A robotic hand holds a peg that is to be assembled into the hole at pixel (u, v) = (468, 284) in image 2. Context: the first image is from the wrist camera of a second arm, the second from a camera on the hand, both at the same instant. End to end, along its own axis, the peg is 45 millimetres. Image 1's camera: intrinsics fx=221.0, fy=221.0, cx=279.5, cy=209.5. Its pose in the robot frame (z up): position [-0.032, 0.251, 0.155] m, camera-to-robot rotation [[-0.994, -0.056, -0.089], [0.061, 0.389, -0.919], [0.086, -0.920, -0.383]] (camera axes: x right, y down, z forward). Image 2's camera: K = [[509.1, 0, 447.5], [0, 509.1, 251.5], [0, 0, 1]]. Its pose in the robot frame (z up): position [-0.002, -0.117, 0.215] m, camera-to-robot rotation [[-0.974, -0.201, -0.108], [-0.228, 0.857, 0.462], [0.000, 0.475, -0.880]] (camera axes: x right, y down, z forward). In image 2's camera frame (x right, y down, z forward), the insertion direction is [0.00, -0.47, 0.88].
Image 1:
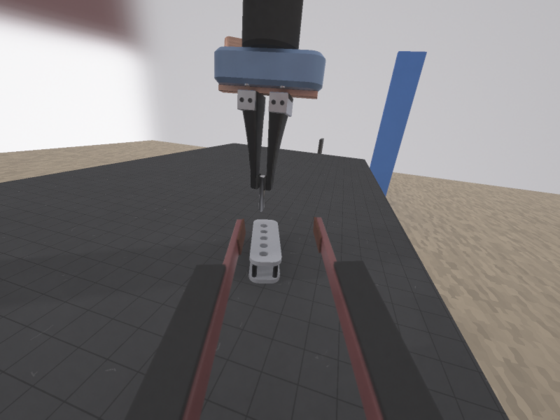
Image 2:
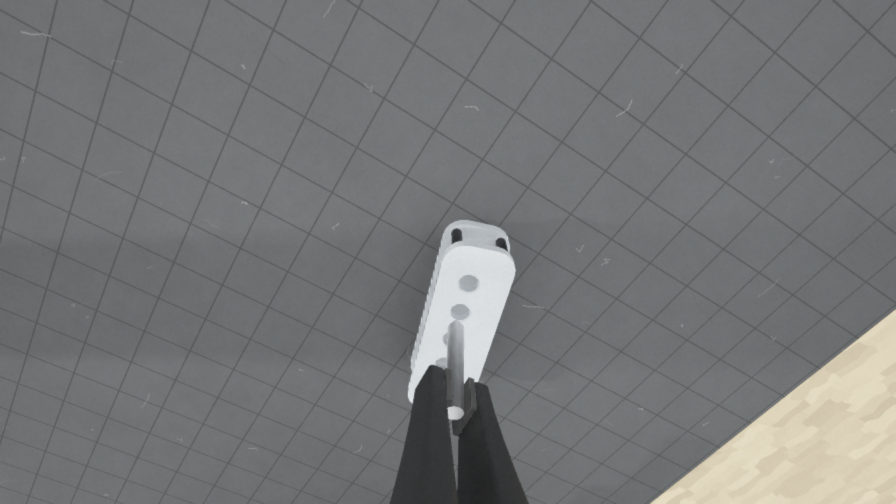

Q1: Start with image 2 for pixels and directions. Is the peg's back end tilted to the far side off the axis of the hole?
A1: yes
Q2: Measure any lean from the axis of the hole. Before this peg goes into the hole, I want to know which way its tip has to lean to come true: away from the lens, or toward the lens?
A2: Away from the lens
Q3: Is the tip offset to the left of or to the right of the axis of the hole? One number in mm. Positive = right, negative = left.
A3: -5.9
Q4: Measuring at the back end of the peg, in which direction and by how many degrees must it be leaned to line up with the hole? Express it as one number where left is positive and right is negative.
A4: -2°
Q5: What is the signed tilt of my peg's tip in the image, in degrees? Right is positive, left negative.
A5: 2°
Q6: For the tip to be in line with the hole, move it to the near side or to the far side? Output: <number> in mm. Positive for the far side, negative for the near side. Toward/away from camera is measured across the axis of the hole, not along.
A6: -3.7
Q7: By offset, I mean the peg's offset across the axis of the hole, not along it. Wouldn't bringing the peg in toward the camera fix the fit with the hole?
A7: Yes
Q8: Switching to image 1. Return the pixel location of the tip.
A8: [261, 211]
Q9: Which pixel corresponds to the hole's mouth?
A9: [263, 225]
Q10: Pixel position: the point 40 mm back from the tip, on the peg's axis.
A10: [262, 180]
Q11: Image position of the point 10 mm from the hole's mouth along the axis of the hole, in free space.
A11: [264, 218]
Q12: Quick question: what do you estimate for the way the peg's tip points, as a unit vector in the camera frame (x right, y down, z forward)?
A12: [-0.09, 0.88, 0.47]
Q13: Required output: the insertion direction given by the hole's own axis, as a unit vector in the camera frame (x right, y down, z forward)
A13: [-0.09, 0.92, 0.38]
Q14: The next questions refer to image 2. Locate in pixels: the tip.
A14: [456, 321]
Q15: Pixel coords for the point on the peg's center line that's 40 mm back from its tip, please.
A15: [454, 400]
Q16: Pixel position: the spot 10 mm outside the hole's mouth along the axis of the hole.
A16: [469, 296]
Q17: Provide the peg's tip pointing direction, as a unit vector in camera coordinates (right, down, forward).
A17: [0.03, -0.56, 0.83]
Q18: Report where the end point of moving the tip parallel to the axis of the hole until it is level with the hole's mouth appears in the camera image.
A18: [455, 292]
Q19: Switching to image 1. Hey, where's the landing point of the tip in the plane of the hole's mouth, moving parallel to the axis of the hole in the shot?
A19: [260, 227]
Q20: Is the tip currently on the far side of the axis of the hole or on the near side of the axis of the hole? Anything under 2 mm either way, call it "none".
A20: near side
